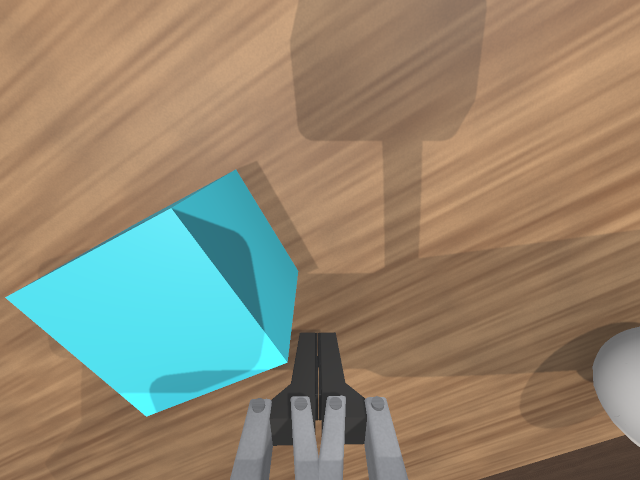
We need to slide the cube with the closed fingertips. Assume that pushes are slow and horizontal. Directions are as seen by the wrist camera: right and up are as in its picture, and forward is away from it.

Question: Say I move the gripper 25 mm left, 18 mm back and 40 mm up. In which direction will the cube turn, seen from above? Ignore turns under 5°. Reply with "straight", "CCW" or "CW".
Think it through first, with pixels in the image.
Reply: The push goes from (317, 344) to (259, 269).
In the image, it goes mostly up.
The center of mass is at (195, 280). Projected to the push's height, it's at (209, 262).
The push's line passes right of the center of mass.
Pushing up, right of the center of mass, turns it counterclockwise.
Answer: CCW
